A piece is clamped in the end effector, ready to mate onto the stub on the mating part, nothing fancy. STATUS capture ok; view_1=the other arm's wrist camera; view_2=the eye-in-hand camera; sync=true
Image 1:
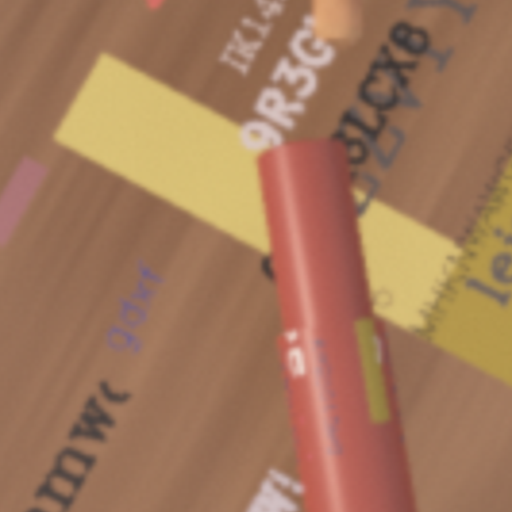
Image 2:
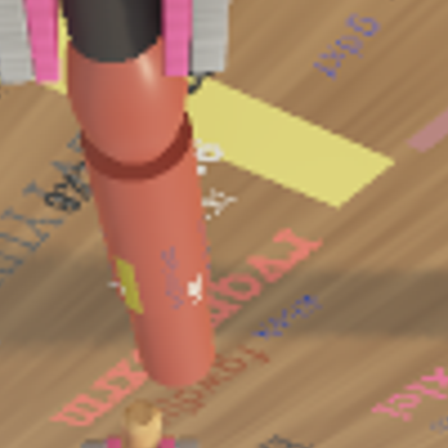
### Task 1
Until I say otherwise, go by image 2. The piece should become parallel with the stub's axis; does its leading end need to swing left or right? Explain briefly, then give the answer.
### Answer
Leading end at (177,355)
50 mm back along its center line: (136,136)
If it were straight, that would be at (209,144)
The difference has a component of 73.0 px left
At about 9.01 px/mm, that's 73.0 / 9.01 = 8.1 mm
Its back end leans asin(8.1 / 50) = 9° that way, so its leading end points right
Answer: left
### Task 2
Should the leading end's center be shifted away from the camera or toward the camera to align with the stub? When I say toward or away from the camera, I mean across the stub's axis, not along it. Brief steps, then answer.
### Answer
Image 2: leading end at (177,355), stub at (142,414)
Image 1: leading end at (300,150), stub at (338,42)
Let g be the gap along the axis, d the offset away from image 2's camera, and s the offset to the right in image 2
s ≈ 3.8 mm
In image 2 it looks 8.8 mm out along the axis: 0.43 g + 0.9 d - 0.02 s = 8.8
In image 1 it looks 12.4 mm out along the axis: 0.94 g + 0.33 d - 0.05 s = 12.4
Solving: g = 11.9 mm, d = 4.2 mm
Answer: toward
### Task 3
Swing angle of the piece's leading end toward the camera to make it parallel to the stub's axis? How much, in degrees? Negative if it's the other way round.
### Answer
0
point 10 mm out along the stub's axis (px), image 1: (338,126)
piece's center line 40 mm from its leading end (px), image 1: (357,489)
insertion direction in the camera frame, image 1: [-0.01, -0.99, 0.13]
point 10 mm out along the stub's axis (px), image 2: (145,383)
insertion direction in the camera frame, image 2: [-0.05, 0.39, 0.92]
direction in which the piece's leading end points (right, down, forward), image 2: [0.11, 0.41, 0.91]
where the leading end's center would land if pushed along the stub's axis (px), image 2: (171,392)
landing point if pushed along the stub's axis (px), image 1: (300,52)
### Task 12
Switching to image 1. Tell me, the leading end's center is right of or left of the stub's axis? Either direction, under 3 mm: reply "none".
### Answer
left
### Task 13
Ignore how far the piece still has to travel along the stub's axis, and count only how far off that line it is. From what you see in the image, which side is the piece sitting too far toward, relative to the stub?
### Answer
The left
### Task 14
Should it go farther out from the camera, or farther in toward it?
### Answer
Farther in toward the camera, 3.6 mm.
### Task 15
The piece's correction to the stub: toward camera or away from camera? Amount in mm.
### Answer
Toward camera, 3.6 mm.
